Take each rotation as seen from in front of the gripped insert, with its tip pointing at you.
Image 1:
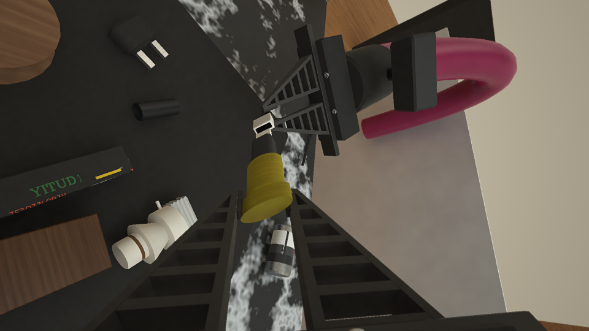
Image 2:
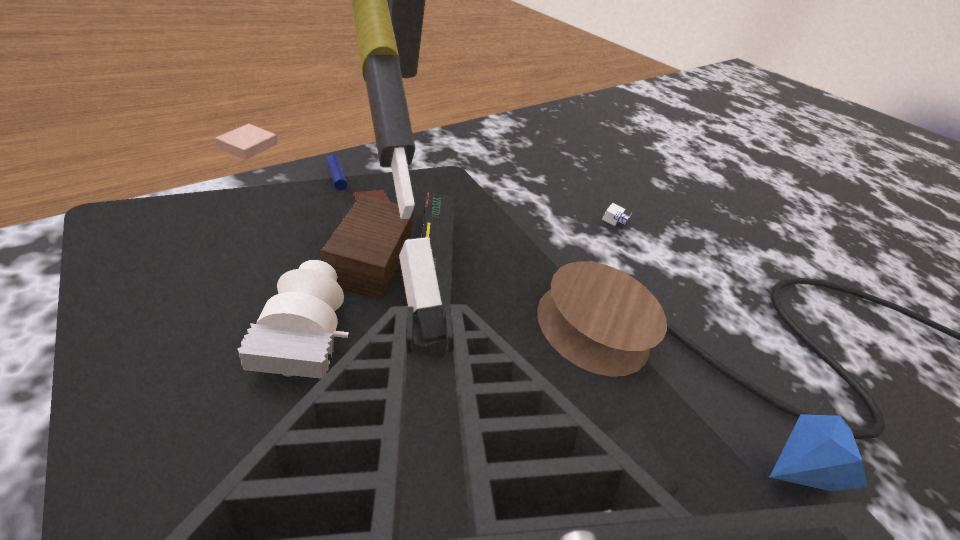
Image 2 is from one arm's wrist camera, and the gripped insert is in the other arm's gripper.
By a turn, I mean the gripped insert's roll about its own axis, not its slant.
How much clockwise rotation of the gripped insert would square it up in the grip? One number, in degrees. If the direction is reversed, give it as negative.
-27
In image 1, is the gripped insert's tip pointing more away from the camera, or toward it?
Away
